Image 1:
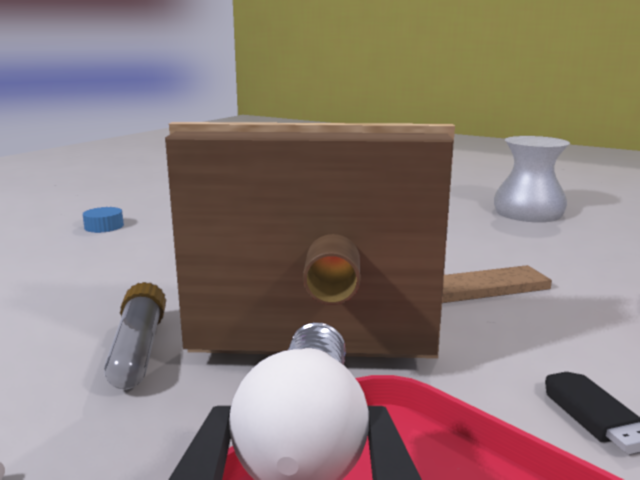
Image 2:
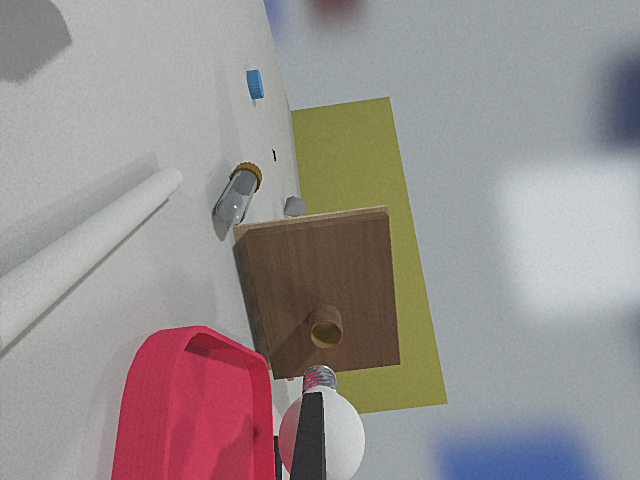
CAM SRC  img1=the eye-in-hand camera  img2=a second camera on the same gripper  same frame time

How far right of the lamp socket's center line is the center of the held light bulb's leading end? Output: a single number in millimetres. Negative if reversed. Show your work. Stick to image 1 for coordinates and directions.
Leading end at [318, 346], lamp socket at [331, 279]
Gap along the axis ≈ 42.1 mm
Pushed straight in, it lands at [324, 289]
Its miss has a component of 5.9 px left
Scale that way ≈ 2.71 px/mm
Offset = 5.9 / 2.71 = 2.2 mm
Final answer: -2.2
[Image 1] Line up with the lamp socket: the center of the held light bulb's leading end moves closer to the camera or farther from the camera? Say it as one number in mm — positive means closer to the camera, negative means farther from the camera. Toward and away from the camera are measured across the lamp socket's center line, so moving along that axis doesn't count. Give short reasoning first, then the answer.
Image 1: leading end at [318, 346], lamp socket at [331, 279]
Image 2: leading end at [319, 378], lamp socket at [326, 335]
Let g be the gap along the axis, d the offset away from image 1's camera, and s the offset to the right in image 1
s ≈ -2.2 mm
In image 1 it looks 20.6 mm out along the axis: 0.4 g + 0.92 d + 0.01 s = 20.6
In image 2 it looks 20.8 mm out along the axis: 0.54 g + 0.01 d + 0.84 s = 20.8
Solving: g = 41.9 mm, d = 4.2 mm
Final answer: 4.2
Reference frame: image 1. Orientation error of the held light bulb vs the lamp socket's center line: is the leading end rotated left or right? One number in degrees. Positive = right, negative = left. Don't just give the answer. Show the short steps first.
Leading end at [318, 346]
50 mm back along its center line: [290, 453]
If it were straight, that would be at [306, 459]
The difference has a component of 16.4 px left
At about 4.48 px/mm, that's 16.4 / 4.48 = 3.7 mm
Its tail end leans asin(3.7 / 50) = 4° that way, so its leading end points right
Final answer: 4
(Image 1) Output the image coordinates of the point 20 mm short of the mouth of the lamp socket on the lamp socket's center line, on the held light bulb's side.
[329, 303]
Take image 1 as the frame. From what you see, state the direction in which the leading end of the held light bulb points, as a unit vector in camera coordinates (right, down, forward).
[0.12, -0.30, 0.95]
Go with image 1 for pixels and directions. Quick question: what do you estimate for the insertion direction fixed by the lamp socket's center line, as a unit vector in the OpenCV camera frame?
[0.05, -0.32, 0.95]
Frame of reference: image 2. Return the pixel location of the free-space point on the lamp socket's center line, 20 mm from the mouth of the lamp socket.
[327, 355]
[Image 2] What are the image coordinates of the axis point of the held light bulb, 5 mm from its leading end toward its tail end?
[319, 385]
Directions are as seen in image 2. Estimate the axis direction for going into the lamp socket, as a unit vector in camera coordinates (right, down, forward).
[-0.01, -0.29, 0.96]
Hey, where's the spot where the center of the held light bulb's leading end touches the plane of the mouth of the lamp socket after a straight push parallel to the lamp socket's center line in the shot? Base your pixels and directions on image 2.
[318, 332]
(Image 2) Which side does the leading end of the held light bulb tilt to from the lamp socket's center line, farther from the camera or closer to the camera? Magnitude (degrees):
Farther, 4 degrees
